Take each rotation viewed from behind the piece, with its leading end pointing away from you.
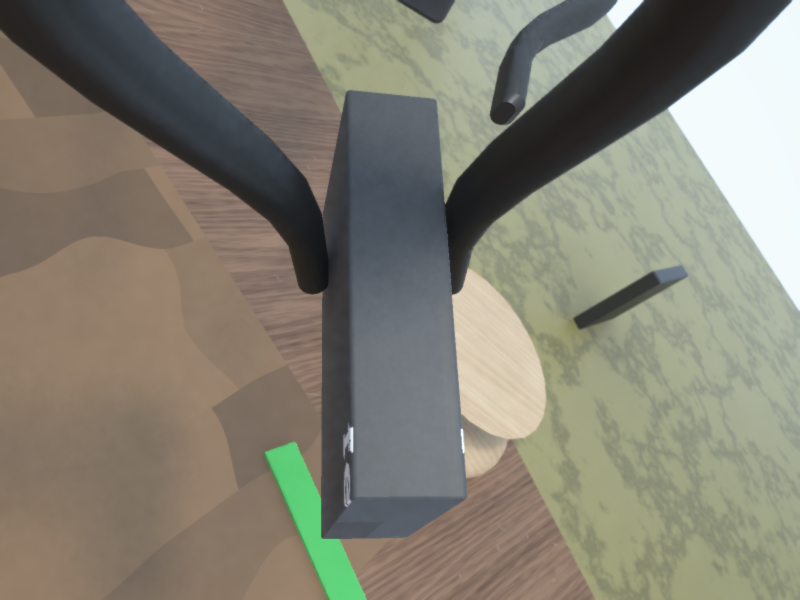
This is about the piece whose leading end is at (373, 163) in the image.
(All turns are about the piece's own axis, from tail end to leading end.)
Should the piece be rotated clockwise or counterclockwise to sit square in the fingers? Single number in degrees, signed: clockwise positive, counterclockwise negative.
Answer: -10
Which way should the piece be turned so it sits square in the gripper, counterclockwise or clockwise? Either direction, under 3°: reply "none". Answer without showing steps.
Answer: counterclockwise
